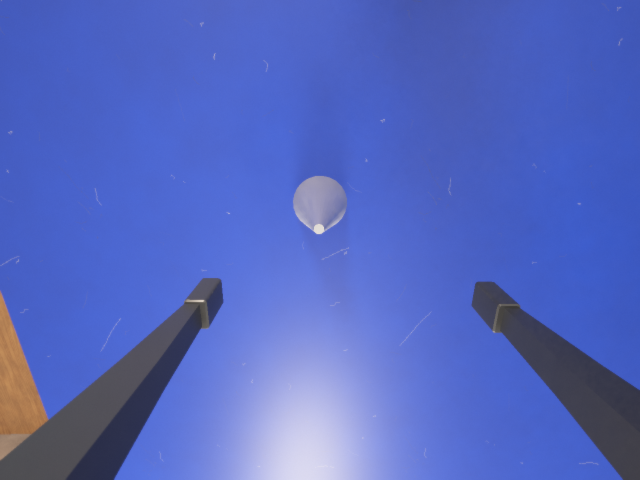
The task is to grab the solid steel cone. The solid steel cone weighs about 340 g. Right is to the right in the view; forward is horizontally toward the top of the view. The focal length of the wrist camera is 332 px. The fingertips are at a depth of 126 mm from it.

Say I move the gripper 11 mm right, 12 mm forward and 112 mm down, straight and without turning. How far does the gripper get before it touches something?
All the way

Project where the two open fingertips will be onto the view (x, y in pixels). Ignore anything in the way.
(283, 200) and (421, 202)

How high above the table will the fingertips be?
42 mm
